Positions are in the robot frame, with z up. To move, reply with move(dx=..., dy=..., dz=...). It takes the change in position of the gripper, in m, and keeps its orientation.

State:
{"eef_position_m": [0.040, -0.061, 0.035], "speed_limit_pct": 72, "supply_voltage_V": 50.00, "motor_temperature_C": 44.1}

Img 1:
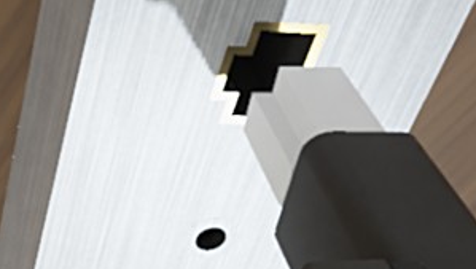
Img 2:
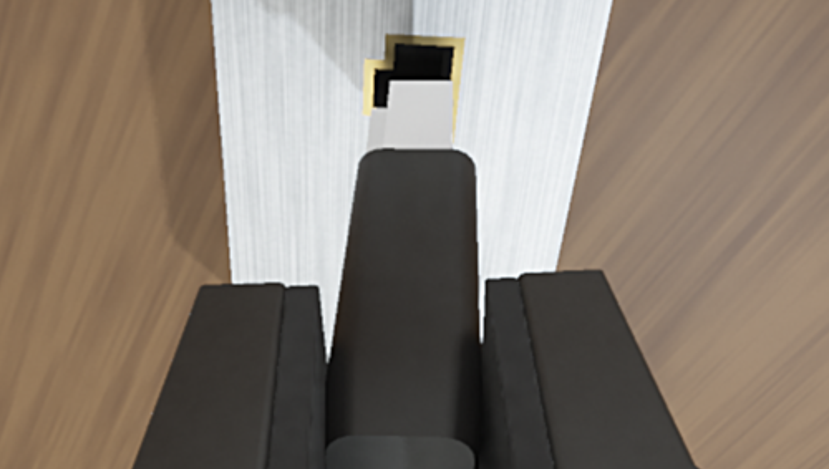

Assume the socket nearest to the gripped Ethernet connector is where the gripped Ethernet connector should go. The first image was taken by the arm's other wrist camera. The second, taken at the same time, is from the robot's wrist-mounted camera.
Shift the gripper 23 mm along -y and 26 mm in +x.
move(dx=0.026, dy=-0.023, dz=0.000)
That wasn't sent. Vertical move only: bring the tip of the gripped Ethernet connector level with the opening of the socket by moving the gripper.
move(dx=0.000, dy=0.000, dz=-0.008)
